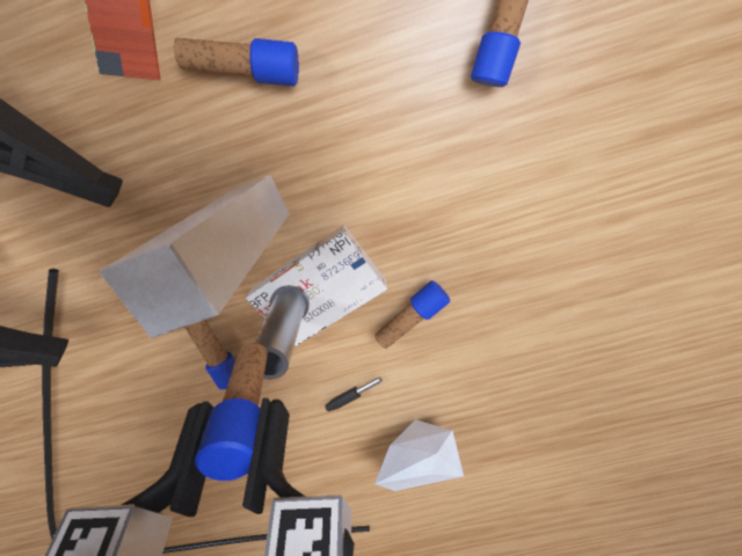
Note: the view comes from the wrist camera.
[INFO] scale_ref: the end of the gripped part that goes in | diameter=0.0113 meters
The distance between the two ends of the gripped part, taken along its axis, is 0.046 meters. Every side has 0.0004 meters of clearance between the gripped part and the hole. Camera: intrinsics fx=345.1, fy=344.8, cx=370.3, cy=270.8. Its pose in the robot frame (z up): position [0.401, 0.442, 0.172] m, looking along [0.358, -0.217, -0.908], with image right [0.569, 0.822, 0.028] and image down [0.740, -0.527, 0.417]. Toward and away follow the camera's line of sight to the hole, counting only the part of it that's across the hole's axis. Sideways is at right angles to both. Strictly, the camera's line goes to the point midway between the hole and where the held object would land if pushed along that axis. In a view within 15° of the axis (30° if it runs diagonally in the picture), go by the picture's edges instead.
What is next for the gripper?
Swing the gripped part's rear end 7° left, pivoting on its tip. Move the gripped part 6.7 mm right and 3.0 mm to the far side. Then push it straight in.
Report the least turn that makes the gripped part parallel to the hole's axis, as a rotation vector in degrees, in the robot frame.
[4, -5, 0]
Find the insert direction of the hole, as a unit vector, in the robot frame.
[0.00, 0.00, -1.00]
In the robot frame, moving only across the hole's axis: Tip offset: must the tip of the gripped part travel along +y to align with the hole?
Yes
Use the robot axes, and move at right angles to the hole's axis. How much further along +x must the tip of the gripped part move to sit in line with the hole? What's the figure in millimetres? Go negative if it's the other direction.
7.3
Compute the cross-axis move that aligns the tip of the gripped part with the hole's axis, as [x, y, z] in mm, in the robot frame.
[7.3, 0.8, 0.0]
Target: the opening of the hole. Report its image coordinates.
(267, 363)
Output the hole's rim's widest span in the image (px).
31 px
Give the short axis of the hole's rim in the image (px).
24 px
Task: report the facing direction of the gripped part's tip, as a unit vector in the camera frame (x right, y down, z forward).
[-0.14, -0.44, 0.89]
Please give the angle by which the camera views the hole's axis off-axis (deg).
42°
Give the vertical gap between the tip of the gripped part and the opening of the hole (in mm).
0.7 mm
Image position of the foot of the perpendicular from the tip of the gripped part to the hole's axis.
(267, 364)
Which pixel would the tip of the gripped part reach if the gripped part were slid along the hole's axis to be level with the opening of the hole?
(253, 352)
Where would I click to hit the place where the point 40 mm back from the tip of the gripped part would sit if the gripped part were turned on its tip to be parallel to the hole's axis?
(213, 443)
